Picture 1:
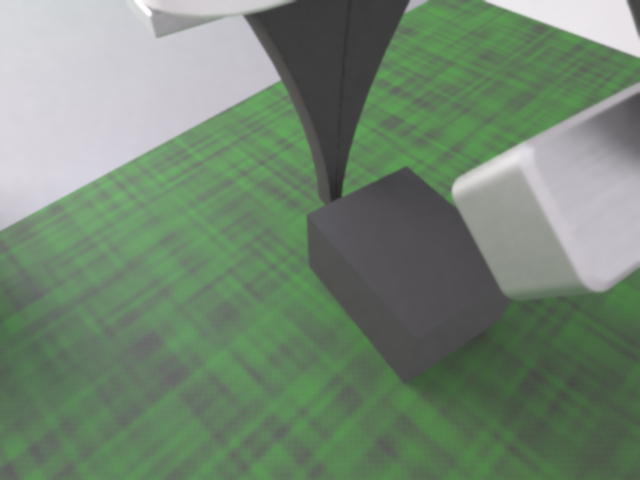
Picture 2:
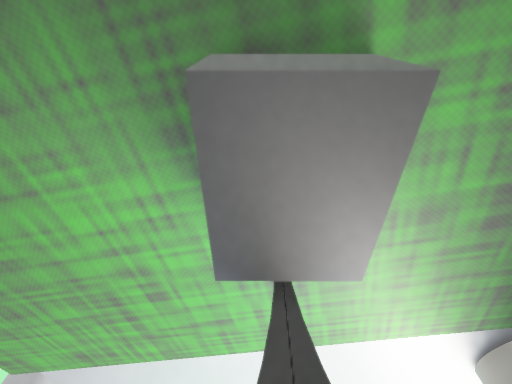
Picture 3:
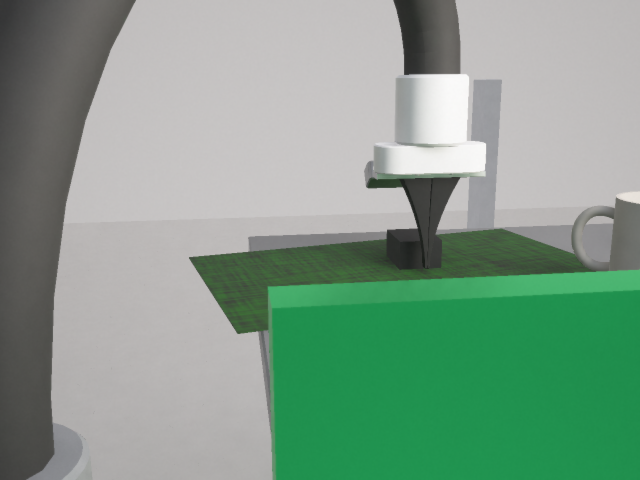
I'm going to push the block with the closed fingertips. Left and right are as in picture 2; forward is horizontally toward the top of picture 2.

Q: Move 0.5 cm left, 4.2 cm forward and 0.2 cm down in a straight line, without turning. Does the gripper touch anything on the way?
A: Yes.
